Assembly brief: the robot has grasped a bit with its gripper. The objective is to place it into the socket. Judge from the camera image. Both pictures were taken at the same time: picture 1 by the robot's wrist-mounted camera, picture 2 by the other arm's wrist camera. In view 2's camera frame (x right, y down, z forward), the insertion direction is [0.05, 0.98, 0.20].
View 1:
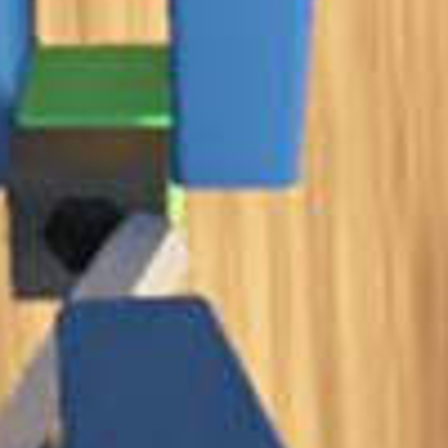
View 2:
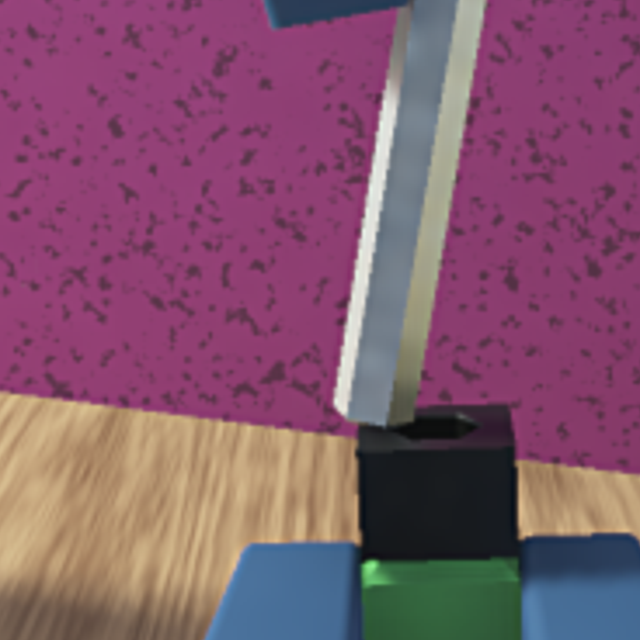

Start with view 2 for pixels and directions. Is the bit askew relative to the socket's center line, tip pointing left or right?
left
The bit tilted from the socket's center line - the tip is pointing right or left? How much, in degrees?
left, 12°
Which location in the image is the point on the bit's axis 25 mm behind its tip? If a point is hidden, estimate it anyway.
(440, 15)
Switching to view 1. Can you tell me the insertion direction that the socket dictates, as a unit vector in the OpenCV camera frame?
[0.18, -0.30, 0.94]
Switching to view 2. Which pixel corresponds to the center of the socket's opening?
(434, 426)
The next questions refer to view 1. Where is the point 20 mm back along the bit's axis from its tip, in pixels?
(56, 401)
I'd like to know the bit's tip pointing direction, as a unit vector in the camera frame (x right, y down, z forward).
[0.37, -0.30, 0.88]
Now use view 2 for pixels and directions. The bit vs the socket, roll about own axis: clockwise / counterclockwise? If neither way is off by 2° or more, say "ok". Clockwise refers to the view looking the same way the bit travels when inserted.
clockwise
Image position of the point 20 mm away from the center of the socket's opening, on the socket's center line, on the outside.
(422, 102)
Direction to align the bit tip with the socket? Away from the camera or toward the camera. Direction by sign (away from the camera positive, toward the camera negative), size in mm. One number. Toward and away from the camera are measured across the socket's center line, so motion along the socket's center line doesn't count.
-0.5
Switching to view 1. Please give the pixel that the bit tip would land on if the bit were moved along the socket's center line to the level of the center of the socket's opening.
(152, 243)
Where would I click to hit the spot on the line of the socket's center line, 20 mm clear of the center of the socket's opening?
(60, 391)
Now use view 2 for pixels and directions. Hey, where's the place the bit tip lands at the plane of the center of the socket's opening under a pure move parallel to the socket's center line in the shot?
(372, 426)
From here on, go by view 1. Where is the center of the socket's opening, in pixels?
(86, 236)
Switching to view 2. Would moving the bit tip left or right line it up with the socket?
right
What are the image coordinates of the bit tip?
(372, 417)
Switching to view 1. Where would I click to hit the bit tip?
(151, 247)
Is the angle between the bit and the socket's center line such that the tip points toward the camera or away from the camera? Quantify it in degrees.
toward, 2°
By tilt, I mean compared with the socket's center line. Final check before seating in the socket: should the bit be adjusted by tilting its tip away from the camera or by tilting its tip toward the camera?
It should be adjusted by tilting its tip 2° away from the camera.
